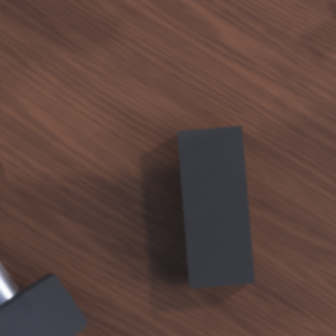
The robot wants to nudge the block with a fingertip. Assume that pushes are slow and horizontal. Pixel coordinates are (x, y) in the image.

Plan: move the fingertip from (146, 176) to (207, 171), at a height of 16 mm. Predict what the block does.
It slides, and turns clockwise by about 30° (seen from above).
